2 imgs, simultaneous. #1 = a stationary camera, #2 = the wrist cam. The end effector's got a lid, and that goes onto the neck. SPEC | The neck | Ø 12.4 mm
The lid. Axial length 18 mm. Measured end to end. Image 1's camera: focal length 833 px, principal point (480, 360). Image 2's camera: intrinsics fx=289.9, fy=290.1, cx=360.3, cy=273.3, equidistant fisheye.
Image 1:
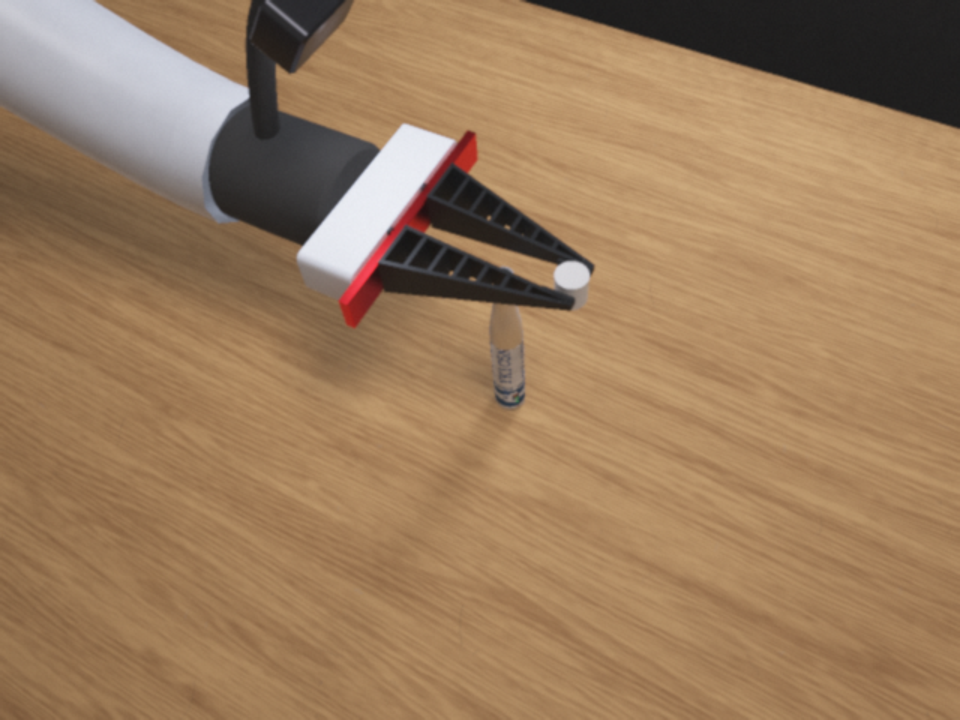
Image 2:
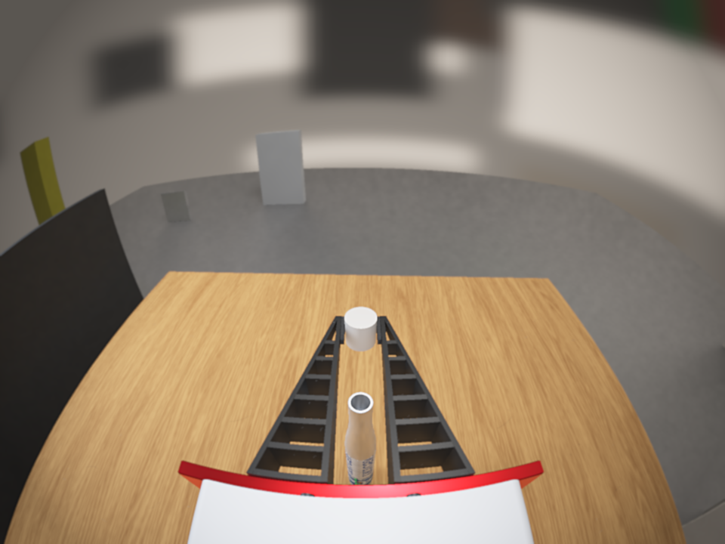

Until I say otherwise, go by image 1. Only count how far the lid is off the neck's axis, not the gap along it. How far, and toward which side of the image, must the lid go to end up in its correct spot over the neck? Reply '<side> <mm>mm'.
left 35mm

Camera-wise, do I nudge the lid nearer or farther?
farther
